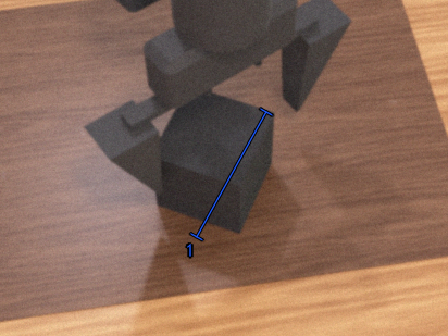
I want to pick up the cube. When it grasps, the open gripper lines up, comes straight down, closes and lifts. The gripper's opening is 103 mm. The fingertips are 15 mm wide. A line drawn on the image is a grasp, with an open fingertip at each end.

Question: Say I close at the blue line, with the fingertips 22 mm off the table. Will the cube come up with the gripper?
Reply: Yes
